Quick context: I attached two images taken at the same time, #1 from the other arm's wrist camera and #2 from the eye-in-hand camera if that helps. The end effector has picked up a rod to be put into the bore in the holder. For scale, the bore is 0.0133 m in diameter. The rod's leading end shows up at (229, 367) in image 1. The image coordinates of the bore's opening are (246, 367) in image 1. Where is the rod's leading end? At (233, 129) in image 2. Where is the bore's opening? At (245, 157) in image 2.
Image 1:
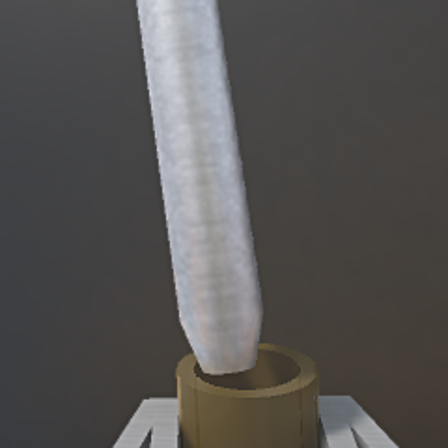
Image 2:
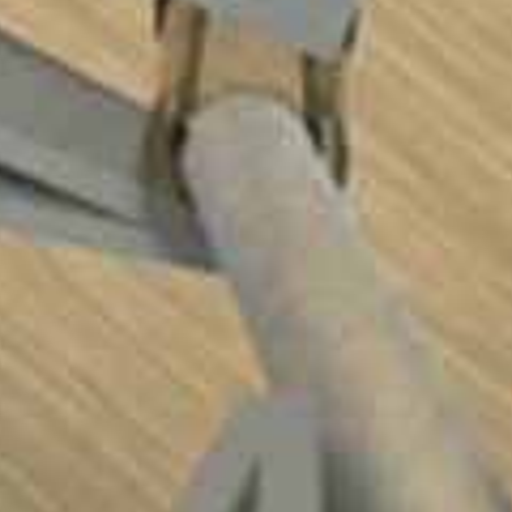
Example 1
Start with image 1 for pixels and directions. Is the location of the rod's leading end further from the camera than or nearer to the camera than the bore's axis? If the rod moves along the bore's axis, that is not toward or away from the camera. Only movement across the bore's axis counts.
Nearer
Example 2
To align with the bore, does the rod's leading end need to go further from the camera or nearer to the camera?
Further
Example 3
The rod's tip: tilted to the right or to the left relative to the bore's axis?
Right
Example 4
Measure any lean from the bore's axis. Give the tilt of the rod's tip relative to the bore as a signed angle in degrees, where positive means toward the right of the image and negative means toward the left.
+6°
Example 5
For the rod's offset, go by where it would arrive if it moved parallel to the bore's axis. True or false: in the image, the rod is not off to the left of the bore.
False
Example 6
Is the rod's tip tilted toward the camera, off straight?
Yes.
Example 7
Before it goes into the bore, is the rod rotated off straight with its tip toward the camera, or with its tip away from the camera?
It's rotated with its tip toward the camera.
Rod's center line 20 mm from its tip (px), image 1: (205, 204)
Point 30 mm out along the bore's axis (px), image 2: (232, 336)
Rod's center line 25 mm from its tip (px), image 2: (296, 263)
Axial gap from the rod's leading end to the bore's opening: 0.9 mm
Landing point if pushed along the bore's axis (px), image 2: (233, 125)
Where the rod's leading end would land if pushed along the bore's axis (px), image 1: (229, 374)
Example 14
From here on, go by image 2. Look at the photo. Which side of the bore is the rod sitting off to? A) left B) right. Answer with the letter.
A
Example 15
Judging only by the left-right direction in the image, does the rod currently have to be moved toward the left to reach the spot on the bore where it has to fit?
No
